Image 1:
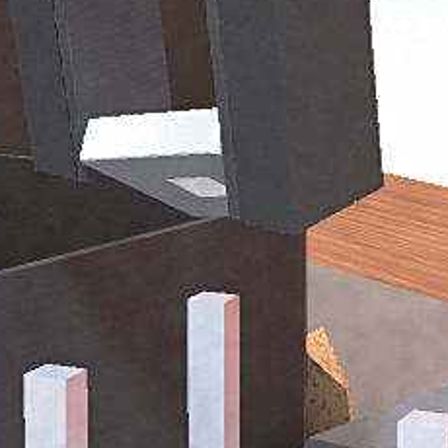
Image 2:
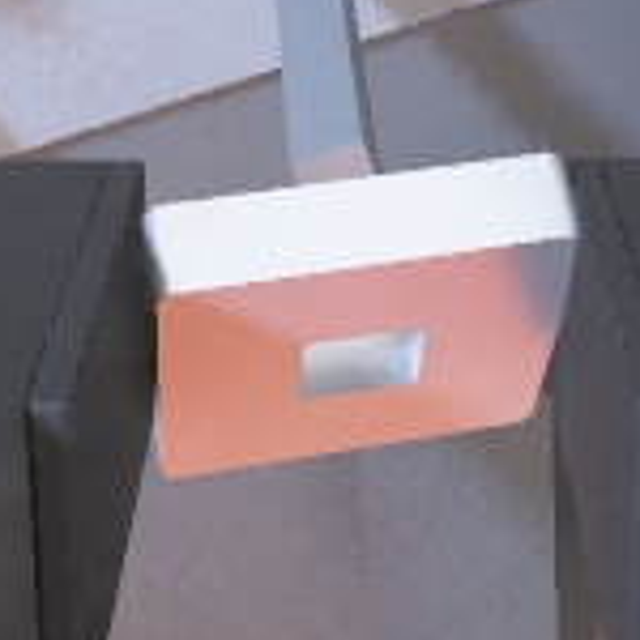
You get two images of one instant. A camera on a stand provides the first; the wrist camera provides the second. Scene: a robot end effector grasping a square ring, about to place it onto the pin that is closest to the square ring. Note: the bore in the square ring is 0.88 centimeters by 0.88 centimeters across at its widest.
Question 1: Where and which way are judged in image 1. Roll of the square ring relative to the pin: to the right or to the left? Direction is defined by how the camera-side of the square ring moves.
left
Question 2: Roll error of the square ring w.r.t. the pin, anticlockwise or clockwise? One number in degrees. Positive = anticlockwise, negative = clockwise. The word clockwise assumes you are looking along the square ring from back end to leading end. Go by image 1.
-19
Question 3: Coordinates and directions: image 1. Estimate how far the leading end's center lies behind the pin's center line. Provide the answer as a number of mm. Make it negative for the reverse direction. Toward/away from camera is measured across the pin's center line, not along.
-3.0
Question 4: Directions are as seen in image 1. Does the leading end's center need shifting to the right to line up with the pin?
yes
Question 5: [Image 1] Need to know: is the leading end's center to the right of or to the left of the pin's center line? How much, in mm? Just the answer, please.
left, 1.5 mm
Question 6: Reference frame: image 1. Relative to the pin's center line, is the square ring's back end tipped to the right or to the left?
right
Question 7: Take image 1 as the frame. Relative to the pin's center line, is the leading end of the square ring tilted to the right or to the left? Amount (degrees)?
left, 11°
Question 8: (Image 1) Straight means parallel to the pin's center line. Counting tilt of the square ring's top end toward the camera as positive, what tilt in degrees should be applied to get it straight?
24°
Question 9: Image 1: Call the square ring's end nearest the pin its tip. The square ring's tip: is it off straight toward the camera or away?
Toward, by 24°.
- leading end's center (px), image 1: [204, 187]
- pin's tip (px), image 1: [214, 297]
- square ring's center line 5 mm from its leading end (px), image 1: [210, 157]
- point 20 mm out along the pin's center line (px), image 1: [213, 173]
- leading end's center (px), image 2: [342, 281]
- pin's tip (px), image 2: [338, 182]
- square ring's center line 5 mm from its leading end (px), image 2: [356, 340]
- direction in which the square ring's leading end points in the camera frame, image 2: [-0.21, -0.82, 0.53]
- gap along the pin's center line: 18.3 mm
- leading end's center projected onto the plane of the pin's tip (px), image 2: [327, 149]
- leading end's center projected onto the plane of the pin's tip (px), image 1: [204, 301]
